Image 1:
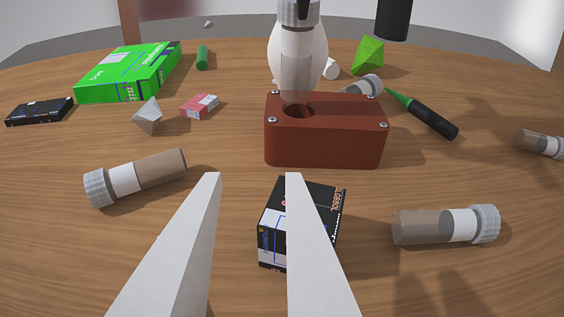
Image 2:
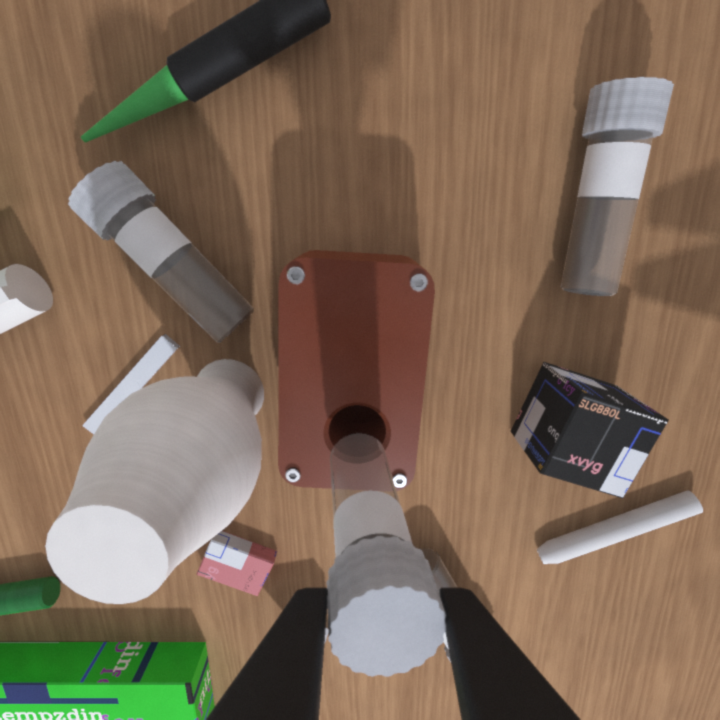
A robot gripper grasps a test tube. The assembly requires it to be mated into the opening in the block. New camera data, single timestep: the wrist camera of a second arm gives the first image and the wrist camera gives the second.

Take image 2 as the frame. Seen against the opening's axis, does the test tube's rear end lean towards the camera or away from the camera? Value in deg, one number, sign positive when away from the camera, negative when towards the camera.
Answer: +1

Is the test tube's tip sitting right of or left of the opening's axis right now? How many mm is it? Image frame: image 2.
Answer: right, 0.2 mm

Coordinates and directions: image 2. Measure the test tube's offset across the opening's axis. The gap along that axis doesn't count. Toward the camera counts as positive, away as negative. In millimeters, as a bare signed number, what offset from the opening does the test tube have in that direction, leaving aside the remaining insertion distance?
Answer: -3.7

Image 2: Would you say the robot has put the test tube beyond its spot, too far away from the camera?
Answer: Yes

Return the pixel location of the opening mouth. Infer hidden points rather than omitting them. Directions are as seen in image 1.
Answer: (299, 109)

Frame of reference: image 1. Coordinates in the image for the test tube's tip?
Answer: (294, 96)

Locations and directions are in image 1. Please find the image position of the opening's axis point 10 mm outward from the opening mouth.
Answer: (300, 95)

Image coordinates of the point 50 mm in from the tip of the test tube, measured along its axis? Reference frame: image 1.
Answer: (297, 23)

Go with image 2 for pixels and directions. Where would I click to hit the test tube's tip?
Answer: (357, 457)

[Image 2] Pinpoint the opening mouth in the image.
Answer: (357, 433)

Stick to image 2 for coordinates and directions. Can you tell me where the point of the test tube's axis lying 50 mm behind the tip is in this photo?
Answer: (378, 573)

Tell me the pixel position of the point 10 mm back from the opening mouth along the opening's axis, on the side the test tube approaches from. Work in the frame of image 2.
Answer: (357, 447)

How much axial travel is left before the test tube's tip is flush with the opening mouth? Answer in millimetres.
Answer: 9.6 mm

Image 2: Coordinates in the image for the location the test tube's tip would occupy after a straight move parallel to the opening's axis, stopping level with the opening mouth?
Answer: (357, 443)

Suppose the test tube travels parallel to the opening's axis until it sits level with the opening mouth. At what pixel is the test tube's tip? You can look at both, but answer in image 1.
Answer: (293, 109)

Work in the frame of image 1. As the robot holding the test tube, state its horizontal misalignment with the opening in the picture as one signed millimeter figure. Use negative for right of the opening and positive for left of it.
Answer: +3.6 mm

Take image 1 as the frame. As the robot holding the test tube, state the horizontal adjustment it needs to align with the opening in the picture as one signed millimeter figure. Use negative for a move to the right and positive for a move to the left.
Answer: -3.6 mm
